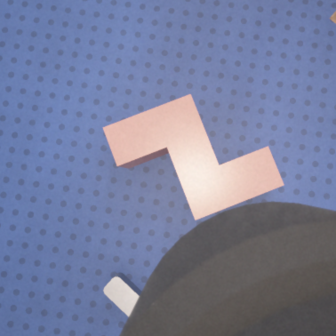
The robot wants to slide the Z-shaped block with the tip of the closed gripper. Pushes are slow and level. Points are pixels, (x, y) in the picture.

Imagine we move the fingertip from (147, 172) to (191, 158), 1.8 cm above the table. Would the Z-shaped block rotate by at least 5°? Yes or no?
No
